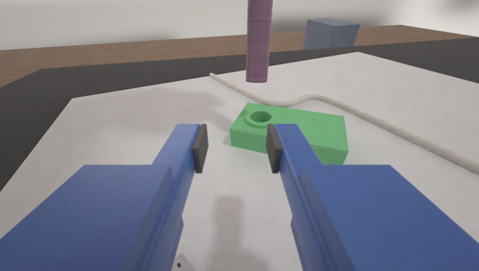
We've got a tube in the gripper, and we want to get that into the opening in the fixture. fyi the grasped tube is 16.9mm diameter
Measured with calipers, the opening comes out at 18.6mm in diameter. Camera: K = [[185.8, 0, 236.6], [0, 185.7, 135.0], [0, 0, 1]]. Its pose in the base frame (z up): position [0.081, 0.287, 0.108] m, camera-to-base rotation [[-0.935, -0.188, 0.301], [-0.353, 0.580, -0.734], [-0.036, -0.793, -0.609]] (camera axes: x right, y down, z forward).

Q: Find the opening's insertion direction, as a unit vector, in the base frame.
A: [0.00, 0.00, -1.00]

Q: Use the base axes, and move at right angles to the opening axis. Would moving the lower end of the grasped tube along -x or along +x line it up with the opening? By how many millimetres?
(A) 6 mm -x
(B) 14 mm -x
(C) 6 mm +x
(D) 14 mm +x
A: A

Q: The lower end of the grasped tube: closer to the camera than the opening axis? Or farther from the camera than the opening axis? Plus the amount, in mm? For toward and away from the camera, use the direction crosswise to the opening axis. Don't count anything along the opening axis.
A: farther, 4 mm

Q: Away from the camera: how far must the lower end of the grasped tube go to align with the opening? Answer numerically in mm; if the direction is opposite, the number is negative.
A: -4

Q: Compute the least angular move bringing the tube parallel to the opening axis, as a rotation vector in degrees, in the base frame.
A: [-13, -2, 0]

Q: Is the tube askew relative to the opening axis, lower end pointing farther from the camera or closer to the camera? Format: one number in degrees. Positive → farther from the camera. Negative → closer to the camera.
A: -14

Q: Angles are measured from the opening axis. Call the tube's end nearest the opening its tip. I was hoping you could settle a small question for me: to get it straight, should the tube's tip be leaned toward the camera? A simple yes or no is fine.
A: No

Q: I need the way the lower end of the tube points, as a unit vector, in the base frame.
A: [-0.04, 0.23, -0.97]
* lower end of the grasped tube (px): (256, 81)
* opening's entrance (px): (260, 116)
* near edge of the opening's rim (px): (260, 122)
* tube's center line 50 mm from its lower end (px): (260, 5)
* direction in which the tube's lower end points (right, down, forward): [-0.01, 0.91, 0.41]
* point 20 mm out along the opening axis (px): (261, 95)
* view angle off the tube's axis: 82°
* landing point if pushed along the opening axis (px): (255, 113)
